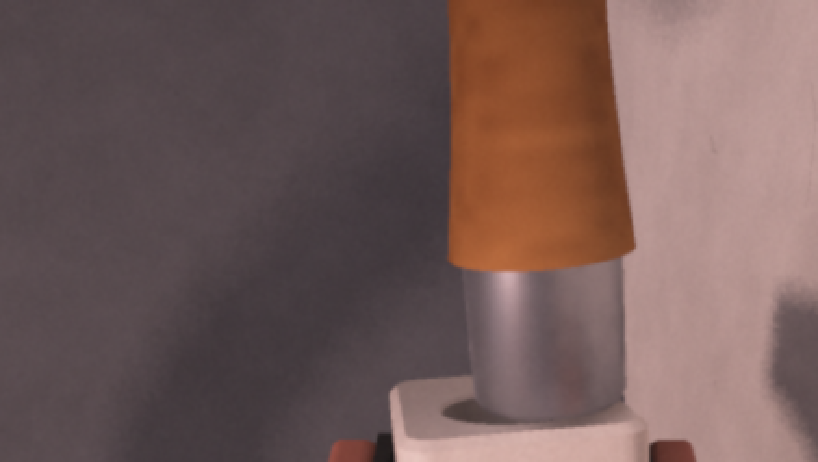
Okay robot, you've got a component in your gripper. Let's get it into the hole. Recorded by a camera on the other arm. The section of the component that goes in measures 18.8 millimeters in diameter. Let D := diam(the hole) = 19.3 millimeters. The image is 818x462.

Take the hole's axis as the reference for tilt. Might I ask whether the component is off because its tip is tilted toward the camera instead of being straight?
No
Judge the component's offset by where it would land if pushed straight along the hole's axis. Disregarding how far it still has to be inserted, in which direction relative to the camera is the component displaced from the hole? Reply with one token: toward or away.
toward
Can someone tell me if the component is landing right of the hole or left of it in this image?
It's landing right of it.
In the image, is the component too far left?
No
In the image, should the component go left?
Yes
